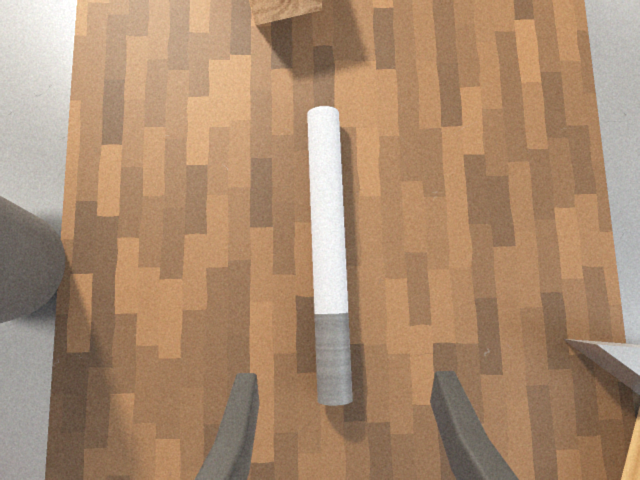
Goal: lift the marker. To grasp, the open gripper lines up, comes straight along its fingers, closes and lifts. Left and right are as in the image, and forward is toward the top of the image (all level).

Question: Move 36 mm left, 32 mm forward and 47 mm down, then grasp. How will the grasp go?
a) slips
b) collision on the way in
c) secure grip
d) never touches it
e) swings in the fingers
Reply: b
